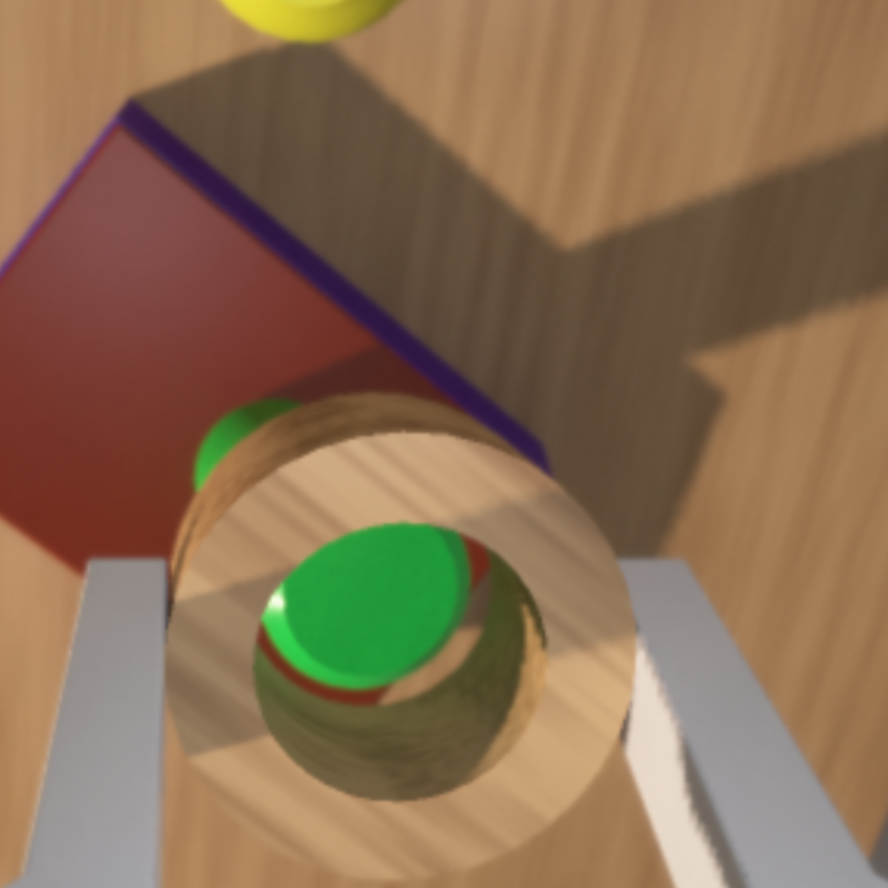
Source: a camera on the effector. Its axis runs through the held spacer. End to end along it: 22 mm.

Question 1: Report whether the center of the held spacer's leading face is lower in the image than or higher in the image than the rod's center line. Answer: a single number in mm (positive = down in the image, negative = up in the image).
-3.1
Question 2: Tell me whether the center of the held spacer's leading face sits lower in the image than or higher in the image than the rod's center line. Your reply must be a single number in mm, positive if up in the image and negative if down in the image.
3.1
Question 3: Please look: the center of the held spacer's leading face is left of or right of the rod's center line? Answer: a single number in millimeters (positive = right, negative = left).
-2.6
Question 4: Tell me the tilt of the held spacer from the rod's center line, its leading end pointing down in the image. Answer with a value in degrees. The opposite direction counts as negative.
0
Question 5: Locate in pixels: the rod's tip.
[370, 592]
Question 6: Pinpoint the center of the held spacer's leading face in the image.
[368, 589]
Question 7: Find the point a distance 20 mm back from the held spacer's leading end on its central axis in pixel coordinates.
[396, 657]
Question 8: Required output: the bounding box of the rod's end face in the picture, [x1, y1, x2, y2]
[282, 505, 456, 676]
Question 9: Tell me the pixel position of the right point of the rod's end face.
[457, 589]
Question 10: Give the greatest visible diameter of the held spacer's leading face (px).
397 px
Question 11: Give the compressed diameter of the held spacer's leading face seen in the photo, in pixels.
375 px
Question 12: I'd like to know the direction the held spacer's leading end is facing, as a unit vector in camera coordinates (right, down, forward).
[0.00, -0.25, 0.97]
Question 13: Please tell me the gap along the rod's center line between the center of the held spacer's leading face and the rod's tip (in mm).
9.7 mm
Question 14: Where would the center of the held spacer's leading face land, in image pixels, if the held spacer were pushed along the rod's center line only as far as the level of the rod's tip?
[345, 563]
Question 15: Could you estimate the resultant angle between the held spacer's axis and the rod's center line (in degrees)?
7°
